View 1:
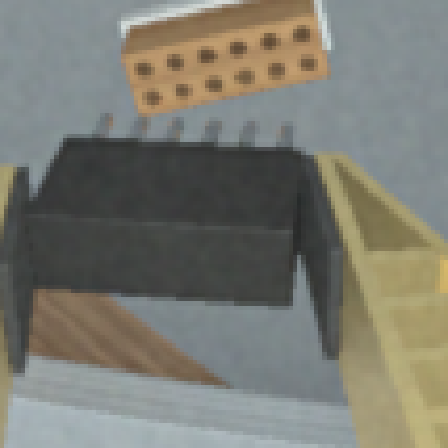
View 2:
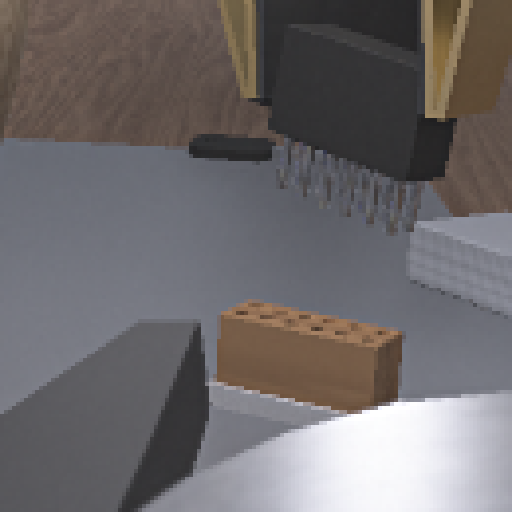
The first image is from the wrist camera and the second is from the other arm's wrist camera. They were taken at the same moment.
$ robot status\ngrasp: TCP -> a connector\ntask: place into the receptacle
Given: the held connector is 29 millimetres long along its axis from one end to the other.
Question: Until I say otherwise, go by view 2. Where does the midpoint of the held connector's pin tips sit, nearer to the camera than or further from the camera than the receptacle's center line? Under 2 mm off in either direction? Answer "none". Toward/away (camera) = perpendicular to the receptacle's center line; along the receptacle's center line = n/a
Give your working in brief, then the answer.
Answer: View 2: leading end at (343, 208), receptacle at (311, 321)
View 1: leading end at (196, 140), receptacle at (226, 67)
Let g be the gap along the axis, d the offset away from view 2's camera, and s the offset to the right in view 2
s ≈ 4.2 mm
In view 2 it looks 20.1 mm out along the axis: 0.96 g + 0.29 d = 20.1
In view 1 it looks -4.0 mm across the axis (right is positive): 0.65 d - 0.76 s = -4.0
Solving: g = 21.3 mm, d = -1.2 mm
Final answer: none
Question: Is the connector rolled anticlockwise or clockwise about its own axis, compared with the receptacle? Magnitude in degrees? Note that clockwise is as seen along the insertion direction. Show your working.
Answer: Across its leading end, its midline runs from (289, 186) to (398, 231)
Matched to the receptacle, that would run from (280, 188) to (407, 229)
So it's rolled about 13° clockwise
Final answer: Clockwise, 13°
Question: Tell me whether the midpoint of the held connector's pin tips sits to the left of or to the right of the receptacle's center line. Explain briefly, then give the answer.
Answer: Leading end at (343, 208), receptacle at (311, 321)
Gap along the axis ≈ 21.4 mm
Pushed straight in, it lands at (334, 325)
Its miss has a component of 23.5 px to the right
Scale that way ≈ 5.62 px/mm
Offset = 23.5 / 5.62 = 4.2 mm
Final answer: Right
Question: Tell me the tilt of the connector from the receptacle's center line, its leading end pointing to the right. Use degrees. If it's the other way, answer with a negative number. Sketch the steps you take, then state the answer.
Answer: Leading end at (343, 208)
20 mm back along its center line: (365, 98)
If it were straight, that would be at (351, 95)
The difference has a component of 14.2 px to the right
At about 5.81 px/mm, that's 14.2 / 5.81 = 2.4 mm
Its back end leans asin(2.4 / 20) = 7° that way, so its leading end points to the left
Final answer: -7
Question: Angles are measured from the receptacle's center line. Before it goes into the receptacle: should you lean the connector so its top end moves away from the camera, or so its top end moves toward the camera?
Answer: away
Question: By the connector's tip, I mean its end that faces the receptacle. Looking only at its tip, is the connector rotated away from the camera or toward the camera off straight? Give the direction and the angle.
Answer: Away from the camera, 3°
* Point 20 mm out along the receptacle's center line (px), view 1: (225, 125)
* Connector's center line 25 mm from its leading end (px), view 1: (164, 241)
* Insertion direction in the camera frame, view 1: [-0.04, -0.42, 0.91]
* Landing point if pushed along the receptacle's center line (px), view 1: (200, 77)
